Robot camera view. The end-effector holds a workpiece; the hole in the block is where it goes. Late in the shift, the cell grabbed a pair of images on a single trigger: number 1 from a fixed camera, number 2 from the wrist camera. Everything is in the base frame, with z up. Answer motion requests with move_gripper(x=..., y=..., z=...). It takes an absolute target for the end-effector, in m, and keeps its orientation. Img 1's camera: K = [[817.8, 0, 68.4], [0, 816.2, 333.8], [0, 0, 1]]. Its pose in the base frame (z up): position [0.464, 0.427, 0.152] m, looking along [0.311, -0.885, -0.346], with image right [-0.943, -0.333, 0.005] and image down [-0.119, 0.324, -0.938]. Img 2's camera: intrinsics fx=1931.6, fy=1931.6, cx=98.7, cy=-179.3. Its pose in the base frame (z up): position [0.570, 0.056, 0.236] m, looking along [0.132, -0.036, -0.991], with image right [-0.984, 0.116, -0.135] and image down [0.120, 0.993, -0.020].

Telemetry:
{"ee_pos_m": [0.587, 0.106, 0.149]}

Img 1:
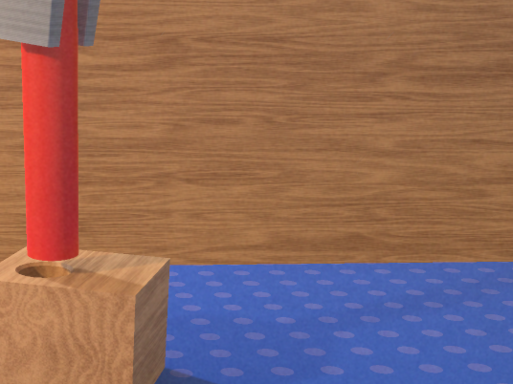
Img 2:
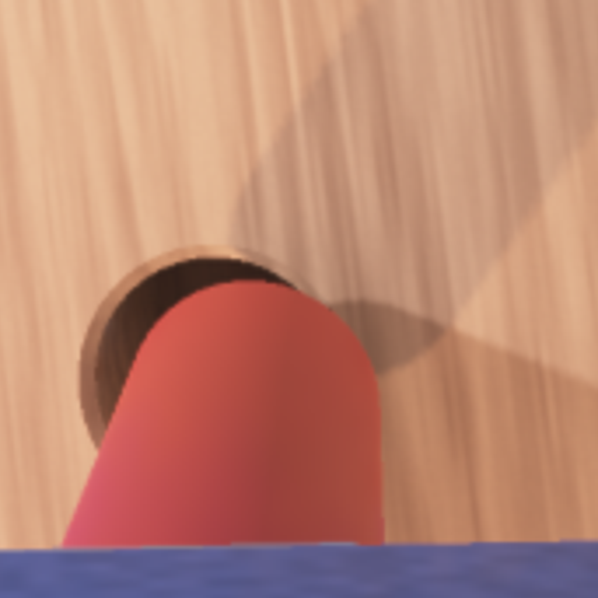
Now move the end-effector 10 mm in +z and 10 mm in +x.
move_gripper(x=0.597, y=0.106, z=0.159)
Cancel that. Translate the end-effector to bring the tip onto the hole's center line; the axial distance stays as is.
move_gripper(x=0.591, y=0.106, z=0.149)
